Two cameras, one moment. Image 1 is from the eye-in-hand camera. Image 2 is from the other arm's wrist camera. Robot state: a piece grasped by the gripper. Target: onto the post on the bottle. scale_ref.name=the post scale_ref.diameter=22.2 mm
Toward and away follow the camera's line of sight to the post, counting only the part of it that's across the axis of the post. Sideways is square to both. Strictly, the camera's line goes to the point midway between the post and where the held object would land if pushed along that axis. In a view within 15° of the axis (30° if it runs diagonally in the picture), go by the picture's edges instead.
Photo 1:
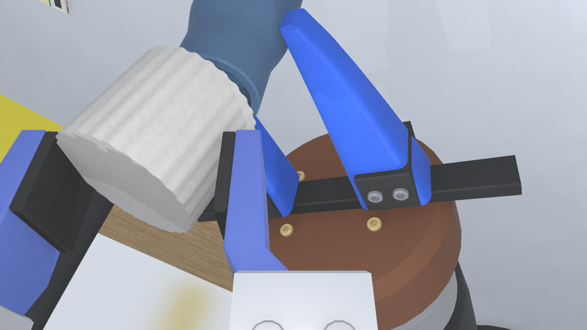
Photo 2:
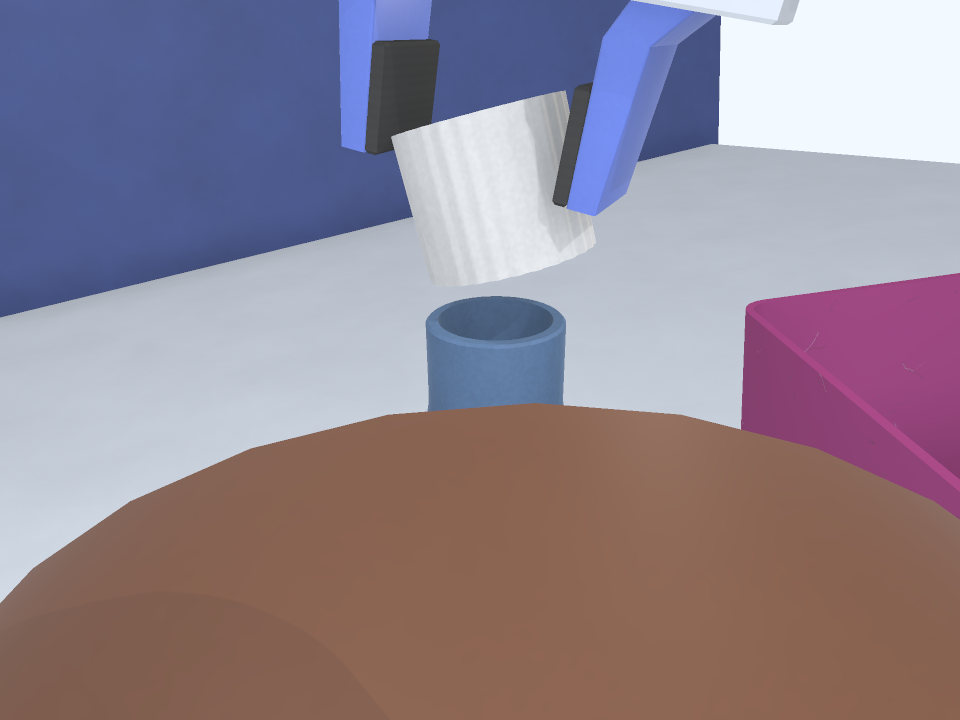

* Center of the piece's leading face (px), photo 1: (198, 102)
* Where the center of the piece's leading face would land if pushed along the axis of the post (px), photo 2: (511, 307)
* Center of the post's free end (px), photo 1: (212, 95)
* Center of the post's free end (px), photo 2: (495, 318)
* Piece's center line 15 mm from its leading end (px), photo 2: (489, 166)
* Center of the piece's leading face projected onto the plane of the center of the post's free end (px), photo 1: (209, 76)

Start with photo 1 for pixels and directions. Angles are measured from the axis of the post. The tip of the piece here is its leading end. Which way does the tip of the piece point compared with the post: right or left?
Right

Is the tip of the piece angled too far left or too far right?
Too far right

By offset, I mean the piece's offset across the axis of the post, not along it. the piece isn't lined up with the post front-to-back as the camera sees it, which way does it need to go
back, away from the camera

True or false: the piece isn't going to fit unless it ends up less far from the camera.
False
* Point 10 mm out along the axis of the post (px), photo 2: (495, 257)
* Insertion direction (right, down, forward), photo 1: [0.17, -0.80, 0.58]
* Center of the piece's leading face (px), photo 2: (512, 260)

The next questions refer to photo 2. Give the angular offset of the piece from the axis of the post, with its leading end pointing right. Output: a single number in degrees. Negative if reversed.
14

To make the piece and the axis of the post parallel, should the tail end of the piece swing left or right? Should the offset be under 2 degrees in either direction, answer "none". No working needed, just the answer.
Right
